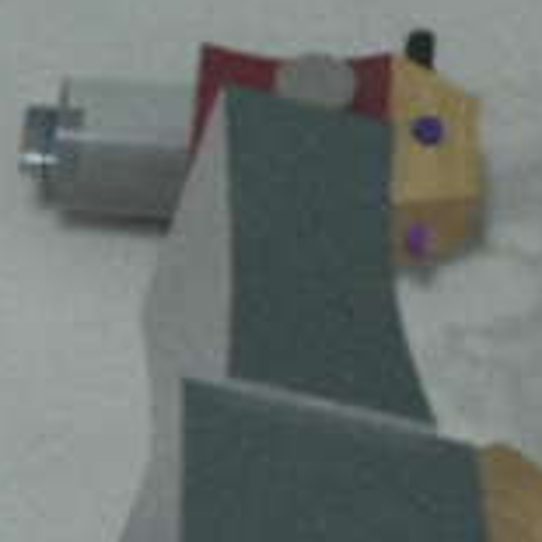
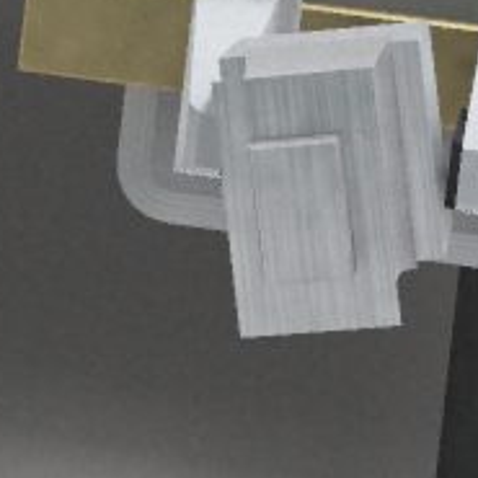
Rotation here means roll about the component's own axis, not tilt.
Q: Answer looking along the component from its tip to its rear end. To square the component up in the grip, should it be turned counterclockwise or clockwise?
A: Clockwise
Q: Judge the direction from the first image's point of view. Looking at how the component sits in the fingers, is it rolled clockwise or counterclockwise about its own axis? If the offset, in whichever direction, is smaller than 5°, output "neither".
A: Clockwise
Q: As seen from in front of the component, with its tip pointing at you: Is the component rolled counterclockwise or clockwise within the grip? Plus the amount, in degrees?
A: 13° counterclockwise
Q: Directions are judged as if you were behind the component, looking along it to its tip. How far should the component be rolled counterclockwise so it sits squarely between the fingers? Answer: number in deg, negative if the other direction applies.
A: +13
